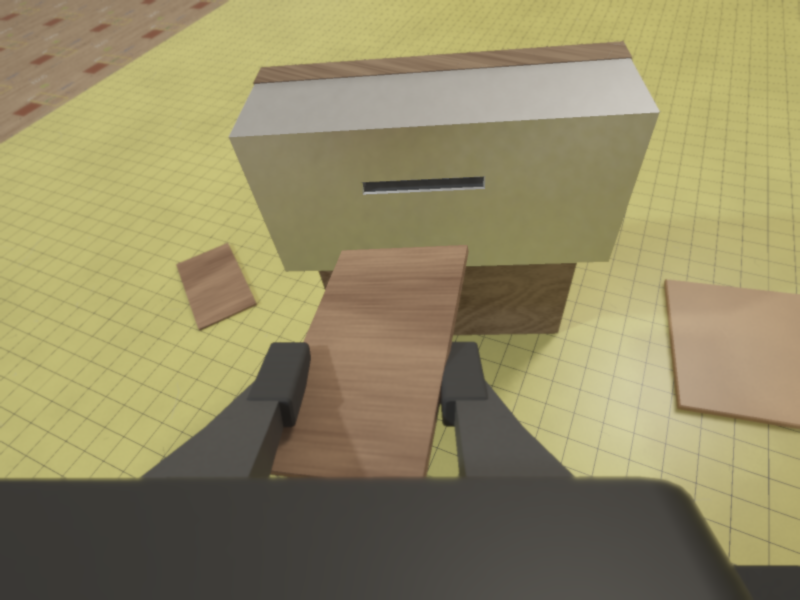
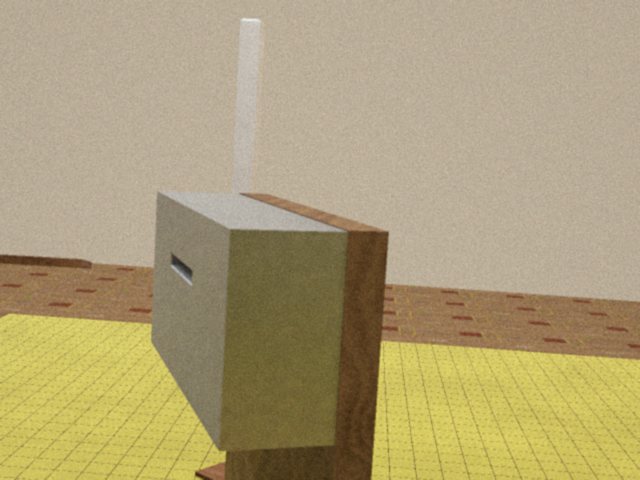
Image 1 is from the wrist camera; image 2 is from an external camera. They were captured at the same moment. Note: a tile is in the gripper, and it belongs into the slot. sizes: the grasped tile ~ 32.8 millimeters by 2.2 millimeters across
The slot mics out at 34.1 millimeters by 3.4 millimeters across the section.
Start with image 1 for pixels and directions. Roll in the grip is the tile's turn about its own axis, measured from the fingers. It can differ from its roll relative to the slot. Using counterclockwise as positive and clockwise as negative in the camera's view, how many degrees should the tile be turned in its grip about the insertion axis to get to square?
-14°

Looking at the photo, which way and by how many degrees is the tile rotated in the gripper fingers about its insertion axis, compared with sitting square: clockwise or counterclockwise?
counterclockwise, 14°

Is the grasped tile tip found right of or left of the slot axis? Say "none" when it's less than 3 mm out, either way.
left

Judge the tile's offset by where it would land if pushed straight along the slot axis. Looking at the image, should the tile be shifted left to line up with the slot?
No

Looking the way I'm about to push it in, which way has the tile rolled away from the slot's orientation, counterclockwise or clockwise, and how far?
Counterclockwise, 10°.

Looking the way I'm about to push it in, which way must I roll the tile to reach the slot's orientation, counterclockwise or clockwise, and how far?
Clockwise, 10°.

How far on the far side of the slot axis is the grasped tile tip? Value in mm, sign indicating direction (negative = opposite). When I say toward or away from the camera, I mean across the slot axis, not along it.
0.5

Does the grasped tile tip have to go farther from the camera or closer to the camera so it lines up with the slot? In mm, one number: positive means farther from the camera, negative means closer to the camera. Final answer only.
-0.5

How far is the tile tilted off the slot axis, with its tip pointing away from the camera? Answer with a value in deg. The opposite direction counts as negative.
0
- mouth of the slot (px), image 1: [422, 185]
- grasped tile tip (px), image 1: [403, 250]
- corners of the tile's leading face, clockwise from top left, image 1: [342, 249], [467, 244], [468, 251], [345, 256]
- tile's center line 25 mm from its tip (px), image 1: [378, 329]
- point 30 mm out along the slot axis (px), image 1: [420, 262]
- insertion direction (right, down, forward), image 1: [0.04, -0.78, 0.62]
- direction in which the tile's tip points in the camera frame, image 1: [0.20, -0.76, 0.62]
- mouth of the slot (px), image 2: [180, 267]
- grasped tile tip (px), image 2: [87, 264]
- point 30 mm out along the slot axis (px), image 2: [72, 266]
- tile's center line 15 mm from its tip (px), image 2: [32, 261]
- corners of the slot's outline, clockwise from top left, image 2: [171, 253], [192, 271], [191, 284], [170, 264]
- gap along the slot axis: 25.8 mm
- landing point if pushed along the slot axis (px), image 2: [178, 265]
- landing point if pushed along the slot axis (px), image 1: [407, 186]
